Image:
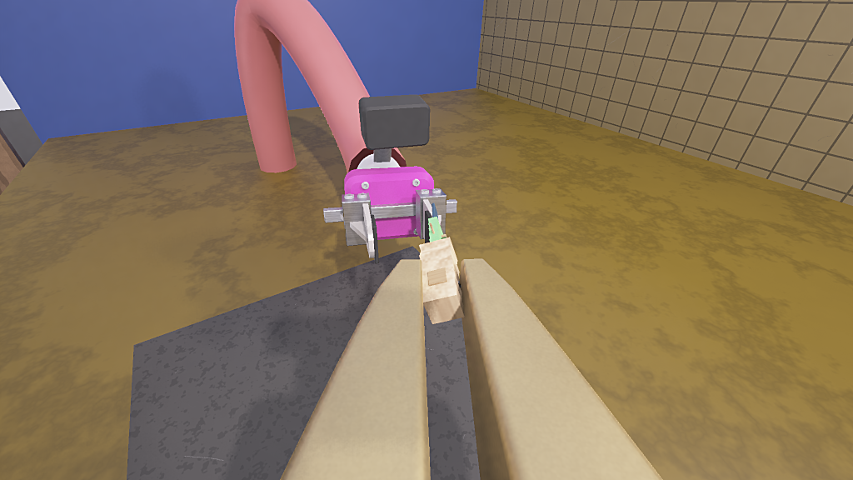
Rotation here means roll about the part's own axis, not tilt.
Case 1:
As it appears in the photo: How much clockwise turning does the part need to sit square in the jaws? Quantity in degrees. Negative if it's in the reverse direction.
18
